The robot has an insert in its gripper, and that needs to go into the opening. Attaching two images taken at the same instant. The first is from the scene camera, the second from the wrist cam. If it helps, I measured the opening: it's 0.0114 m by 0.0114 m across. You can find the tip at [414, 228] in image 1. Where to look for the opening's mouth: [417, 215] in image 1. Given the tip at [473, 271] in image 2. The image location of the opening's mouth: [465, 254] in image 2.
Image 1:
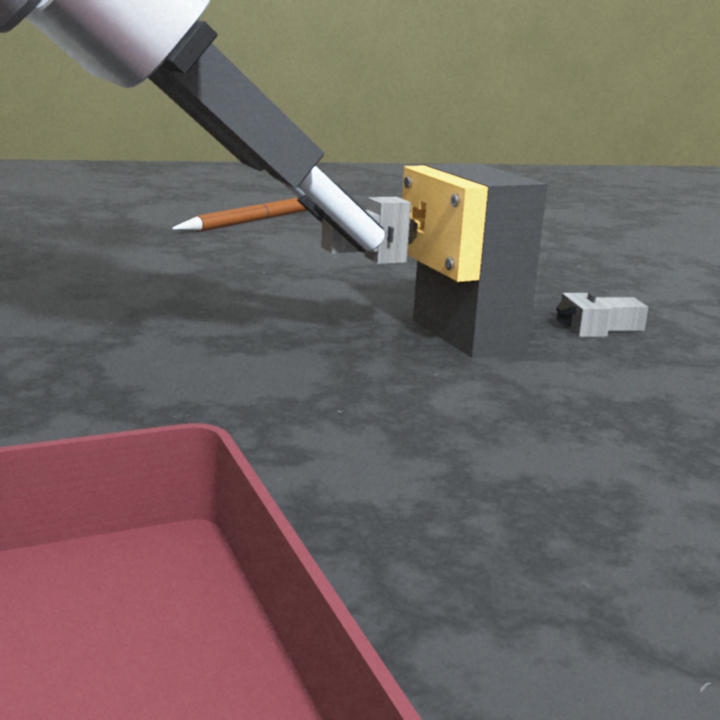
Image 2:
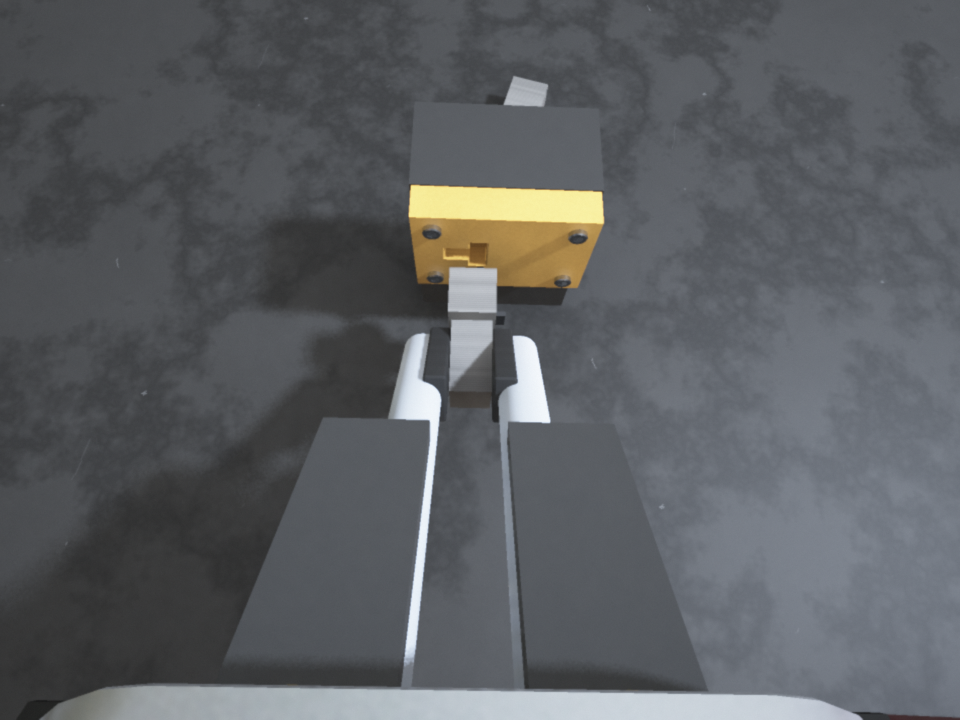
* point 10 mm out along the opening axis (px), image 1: [395, 216]
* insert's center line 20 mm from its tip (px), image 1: [369, 230]
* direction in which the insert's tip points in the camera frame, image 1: [0.90, -0.09, 0.42]
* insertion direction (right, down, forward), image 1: [0.91, -0.11, 0.41]
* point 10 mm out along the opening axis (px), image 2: [464, 286]
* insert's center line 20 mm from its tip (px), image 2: [471, 335]
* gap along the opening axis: 0.2 cm
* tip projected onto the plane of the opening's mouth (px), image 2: [473, 263]
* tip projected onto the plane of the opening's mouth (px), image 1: [419, 228]

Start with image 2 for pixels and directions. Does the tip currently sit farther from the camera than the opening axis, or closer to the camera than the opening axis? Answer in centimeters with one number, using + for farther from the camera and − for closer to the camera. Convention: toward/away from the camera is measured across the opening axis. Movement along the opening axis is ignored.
+0.5

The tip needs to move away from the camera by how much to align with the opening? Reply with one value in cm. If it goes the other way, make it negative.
-0.5

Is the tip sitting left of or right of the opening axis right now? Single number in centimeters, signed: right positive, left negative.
+0.2

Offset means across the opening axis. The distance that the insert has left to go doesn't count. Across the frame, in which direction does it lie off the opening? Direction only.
right

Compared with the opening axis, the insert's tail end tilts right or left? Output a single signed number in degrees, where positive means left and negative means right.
0

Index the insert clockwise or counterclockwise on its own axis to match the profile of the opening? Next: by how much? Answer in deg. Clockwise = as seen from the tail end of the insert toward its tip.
1° clockwise

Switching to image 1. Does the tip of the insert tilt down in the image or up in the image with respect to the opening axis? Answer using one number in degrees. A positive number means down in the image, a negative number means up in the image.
+1

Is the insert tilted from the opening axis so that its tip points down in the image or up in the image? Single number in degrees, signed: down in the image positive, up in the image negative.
+1
